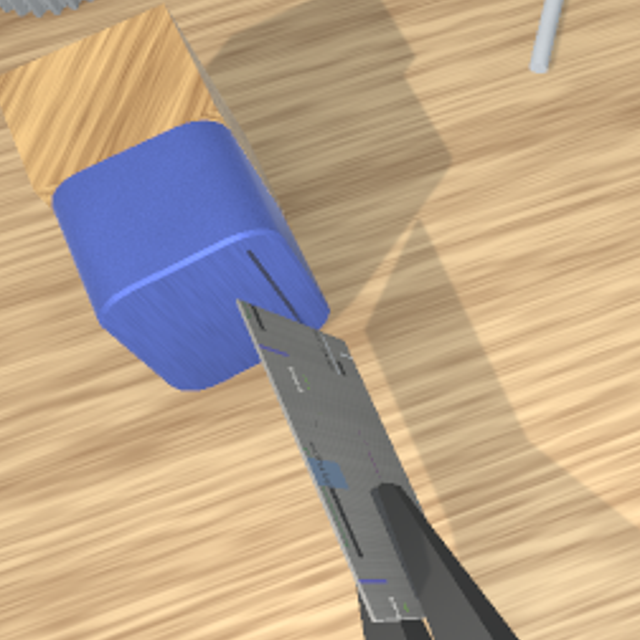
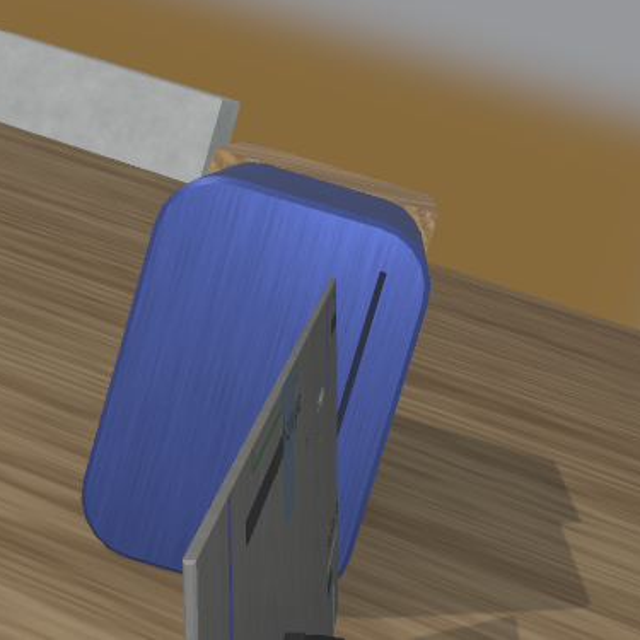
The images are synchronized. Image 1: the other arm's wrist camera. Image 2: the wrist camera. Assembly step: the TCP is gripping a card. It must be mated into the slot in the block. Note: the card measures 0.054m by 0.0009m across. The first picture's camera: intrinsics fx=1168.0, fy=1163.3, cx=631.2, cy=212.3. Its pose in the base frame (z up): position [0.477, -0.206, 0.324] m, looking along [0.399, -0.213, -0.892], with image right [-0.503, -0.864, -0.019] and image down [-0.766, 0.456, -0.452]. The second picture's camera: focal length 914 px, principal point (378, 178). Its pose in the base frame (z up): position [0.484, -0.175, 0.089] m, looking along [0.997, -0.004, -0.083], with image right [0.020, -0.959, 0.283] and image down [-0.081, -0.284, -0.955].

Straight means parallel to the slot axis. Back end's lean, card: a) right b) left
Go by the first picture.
b

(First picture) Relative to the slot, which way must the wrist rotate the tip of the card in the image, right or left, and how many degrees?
Left, 2 degrees

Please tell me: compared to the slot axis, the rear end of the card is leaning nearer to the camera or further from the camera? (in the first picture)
further

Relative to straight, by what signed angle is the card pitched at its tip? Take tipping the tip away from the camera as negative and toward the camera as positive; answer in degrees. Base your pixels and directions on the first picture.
+2°

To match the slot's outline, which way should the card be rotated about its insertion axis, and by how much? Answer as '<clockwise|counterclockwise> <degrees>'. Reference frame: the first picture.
clockwise 16

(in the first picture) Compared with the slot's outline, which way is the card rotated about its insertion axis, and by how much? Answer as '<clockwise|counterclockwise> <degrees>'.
counterclockwise 16
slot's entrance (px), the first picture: (279, 293)
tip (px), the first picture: (294, 321)
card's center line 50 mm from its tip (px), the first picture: (367, 485)
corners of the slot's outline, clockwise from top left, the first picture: (247, 253), (252, 251), (307, 326), (303, 329)
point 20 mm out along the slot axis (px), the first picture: (308, 352)
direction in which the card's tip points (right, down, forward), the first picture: [-0.48, -0.79, 0.38]
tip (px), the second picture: (334, 445)
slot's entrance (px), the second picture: (337, 423)
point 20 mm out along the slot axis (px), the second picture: (329, 471)
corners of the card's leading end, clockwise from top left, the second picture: (330, 286), (336, 286), (338, 598), (332, 598)
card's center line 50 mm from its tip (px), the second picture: (284, 631)
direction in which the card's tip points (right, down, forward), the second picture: [0.06, -0.10, 0.99]
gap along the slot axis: 9.8 mm
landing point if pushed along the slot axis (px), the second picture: (338, 424)
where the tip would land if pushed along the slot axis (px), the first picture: (280, 292)

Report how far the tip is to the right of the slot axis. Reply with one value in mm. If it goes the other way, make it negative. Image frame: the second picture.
0.1

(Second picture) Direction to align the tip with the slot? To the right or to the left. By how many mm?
left, 0.1 mm
